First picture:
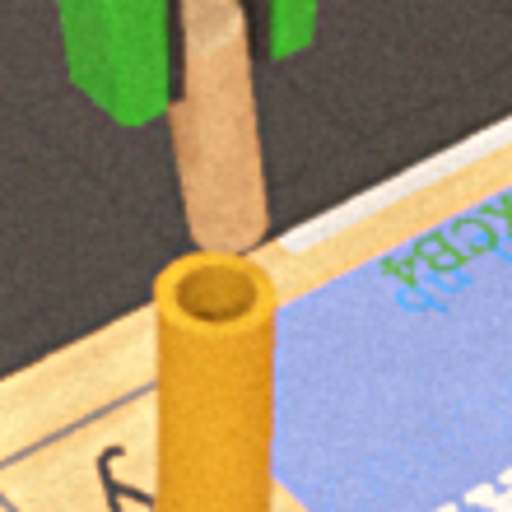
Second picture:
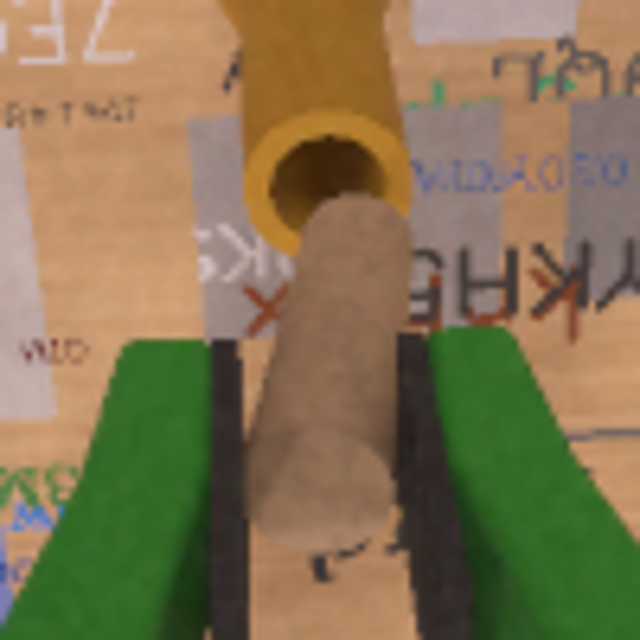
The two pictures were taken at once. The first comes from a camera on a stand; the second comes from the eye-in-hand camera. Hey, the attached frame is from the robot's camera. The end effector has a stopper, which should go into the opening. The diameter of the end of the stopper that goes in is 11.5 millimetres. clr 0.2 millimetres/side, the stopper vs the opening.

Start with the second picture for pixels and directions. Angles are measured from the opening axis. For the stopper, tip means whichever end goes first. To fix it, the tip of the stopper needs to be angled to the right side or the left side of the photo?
It needs to be angled to the left side.
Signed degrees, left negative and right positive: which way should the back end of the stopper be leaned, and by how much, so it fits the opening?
+8.2°
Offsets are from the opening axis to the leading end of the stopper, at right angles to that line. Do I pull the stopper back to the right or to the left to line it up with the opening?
left
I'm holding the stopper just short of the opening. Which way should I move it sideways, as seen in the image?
Left.
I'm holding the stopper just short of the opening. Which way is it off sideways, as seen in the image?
Right.
